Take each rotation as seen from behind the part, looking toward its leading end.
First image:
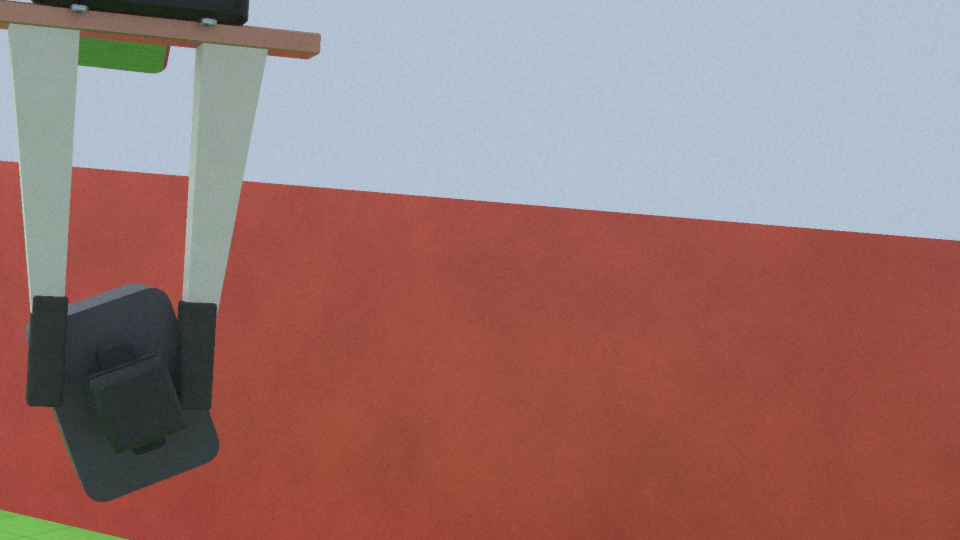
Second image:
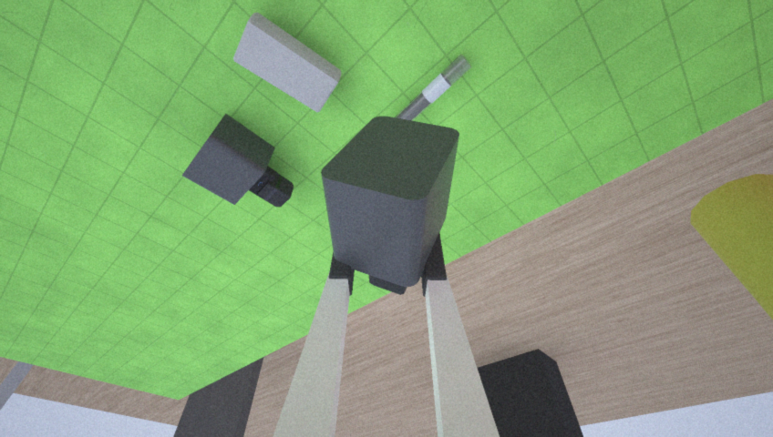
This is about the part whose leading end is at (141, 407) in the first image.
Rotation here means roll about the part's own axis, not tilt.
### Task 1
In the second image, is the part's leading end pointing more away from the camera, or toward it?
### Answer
Away
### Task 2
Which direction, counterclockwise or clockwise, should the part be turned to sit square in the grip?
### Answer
Counterclockwise
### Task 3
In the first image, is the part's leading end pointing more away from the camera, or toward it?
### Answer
Toward
